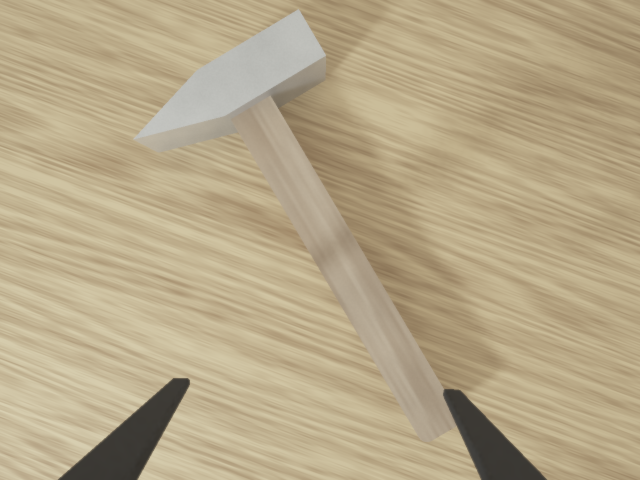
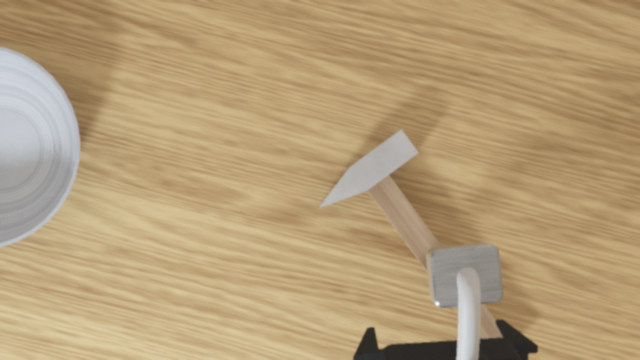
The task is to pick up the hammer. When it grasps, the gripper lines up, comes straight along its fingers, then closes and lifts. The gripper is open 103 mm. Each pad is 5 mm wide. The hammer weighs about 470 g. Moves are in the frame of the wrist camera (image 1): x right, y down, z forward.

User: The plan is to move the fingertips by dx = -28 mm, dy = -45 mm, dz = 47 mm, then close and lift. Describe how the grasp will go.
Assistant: A finger hits the hammer on the way in.

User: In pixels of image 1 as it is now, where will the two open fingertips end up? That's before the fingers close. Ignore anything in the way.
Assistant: (171, 263) and (360, 270)

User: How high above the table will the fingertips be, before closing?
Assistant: 5 mm
